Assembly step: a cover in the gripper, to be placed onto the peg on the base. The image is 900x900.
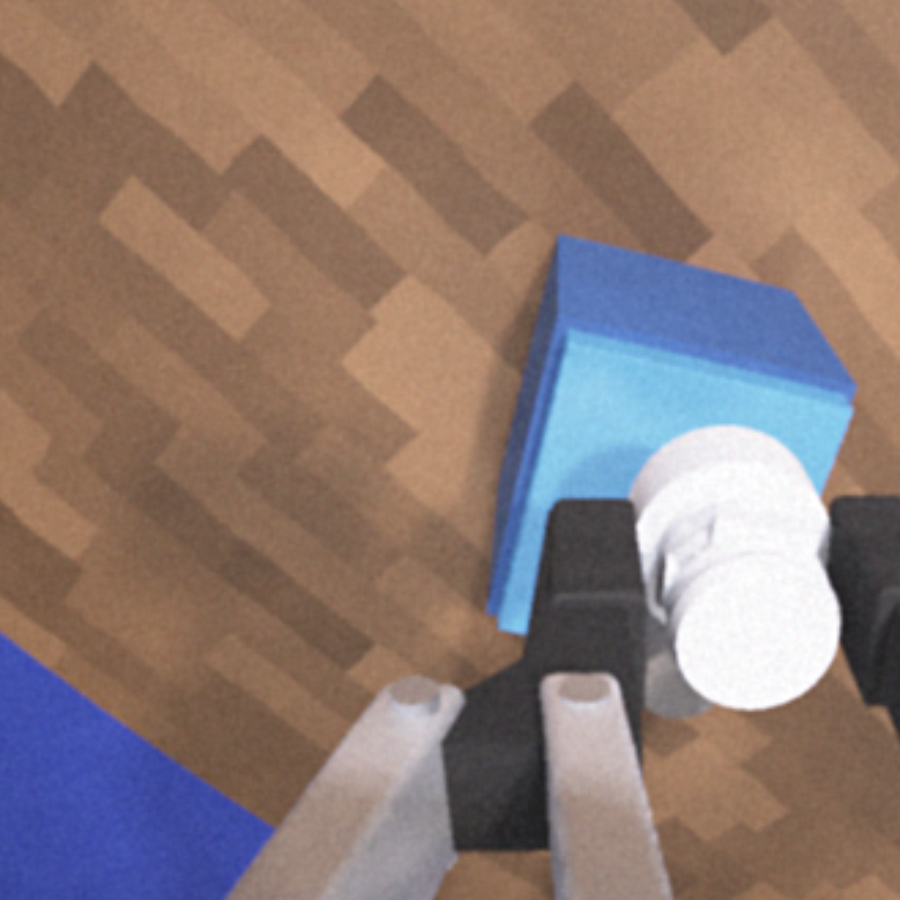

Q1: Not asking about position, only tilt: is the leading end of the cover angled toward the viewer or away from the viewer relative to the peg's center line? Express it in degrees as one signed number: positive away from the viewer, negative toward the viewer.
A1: +4
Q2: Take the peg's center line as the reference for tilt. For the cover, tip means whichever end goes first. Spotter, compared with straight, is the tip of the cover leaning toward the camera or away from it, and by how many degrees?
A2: Away from the camera, 4°
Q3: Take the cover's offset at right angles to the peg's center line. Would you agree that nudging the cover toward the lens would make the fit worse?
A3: Yes
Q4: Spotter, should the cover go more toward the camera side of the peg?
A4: No
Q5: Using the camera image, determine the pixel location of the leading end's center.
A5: (720, 514)
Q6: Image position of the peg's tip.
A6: (681, 684)
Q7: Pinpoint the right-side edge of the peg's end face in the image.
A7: (725, 675)
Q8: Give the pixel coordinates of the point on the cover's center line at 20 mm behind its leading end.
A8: (741, 584)
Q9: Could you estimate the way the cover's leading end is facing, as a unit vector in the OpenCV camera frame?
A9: [-0.05, -0.46, 0.89]
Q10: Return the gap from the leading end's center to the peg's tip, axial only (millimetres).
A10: 5
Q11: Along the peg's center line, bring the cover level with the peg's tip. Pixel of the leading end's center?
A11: (715, 495)
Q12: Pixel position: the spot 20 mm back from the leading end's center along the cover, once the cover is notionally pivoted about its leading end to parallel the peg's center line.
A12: (742, 594)
